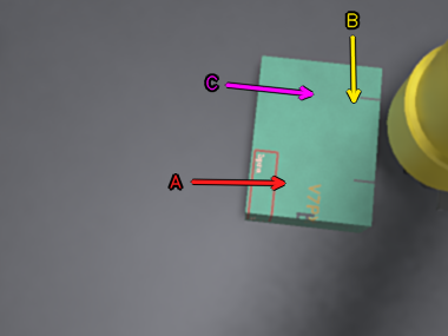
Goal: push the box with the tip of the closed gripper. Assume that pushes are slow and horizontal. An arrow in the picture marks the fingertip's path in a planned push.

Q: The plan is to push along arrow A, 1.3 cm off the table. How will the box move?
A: It slides, and turns counterclockwise by about 10° (seen from above).
